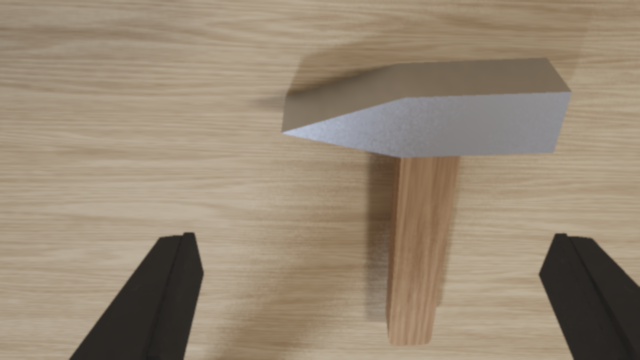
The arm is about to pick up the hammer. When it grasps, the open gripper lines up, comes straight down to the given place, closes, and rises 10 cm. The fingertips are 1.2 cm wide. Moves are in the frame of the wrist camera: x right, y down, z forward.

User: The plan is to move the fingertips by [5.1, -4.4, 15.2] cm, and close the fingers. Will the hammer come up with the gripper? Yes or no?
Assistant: No

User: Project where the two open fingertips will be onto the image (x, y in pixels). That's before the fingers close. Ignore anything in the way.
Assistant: [374, 122] and [513, 121]

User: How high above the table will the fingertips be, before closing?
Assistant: 0.7 cm
